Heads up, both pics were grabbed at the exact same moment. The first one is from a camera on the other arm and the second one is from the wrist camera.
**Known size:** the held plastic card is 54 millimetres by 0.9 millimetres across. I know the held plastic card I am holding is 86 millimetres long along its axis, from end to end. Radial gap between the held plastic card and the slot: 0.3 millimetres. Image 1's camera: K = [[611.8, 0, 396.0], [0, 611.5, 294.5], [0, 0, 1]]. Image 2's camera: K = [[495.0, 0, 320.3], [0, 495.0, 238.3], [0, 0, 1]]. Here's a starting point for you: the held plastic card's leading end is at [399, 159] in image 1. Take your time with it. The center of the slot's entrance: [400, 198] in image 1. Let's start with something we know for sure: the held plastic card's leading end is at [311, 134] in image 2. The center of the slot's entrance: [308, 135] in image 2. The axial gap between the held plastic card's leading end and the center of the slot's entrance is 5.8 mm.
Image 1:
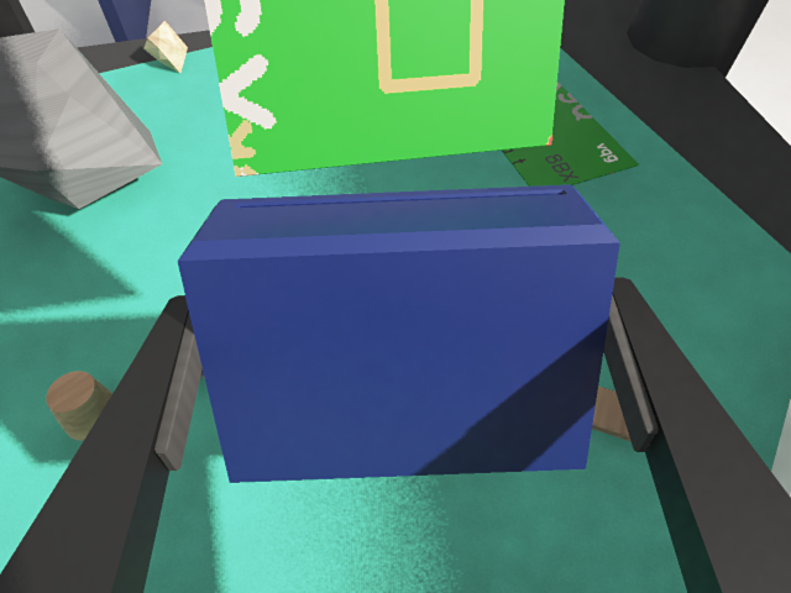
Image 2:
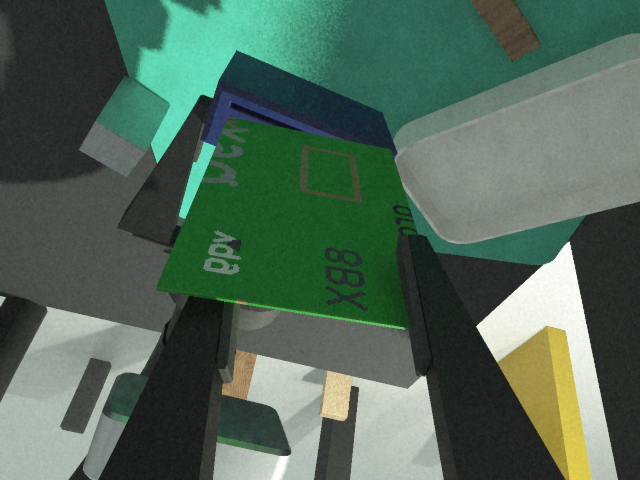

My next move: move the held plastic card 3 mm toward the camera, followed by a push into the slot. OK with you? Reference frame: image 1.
No. Turn the held plastic card 10.8° clockwise, as seen from its rear end. Then make that move, and guide it straight in.
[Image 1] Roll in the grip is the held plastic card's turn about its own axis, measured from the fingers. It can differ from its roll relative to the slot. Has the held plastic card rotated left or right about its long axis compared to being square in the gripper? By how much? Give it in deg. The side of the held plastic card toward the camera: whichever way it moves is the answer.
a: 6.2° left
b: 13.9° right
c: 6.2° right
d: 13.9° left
d
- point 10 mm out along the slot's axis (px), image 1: [398, 139]
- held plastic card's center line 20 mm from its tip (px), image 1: [394, 31]
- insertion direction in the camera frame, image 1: [0.04, 0.87, 0.48]
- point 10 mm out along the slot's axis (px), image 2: [307, 146]
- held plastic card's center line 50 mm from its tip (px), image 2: [309, 212]
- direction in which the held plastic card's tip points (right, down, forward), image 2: [-0.01, -0.55, 0.83]
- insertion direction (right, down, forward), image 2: [-0.02, -0.53, 0.85]
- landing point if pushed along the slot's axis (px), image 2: [311, 128]
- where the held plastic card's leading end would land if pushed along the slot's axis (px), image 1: [400, 192]
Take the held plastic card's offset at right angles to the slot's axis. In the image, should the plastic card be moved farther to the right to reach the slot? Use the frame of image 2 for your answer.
No
